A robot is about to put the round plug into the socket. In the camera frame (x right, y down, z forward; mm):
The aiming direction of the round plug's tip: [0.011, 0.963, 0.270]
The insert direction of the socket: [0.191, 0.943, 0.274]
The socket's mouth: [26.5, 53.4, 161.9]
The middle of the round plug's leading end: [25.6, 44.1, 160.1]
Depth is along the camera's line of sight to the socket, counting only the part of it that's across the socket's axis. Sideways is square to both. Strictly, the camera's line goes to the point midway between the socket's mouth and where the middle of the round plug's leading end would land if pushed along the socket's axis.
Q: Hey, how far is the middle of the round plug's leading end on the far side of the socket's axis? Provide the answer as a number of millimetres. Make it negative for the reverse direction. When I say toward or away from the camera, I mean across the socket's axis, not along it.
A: 1
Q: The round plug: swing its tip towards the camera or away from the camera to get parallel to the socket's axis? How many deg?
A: Away, 1 degree
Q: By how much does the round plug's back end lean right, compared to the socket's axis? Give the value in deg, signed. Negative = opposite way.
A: 10
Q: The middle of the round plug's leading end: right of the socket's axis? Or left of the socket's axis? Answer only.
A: Right
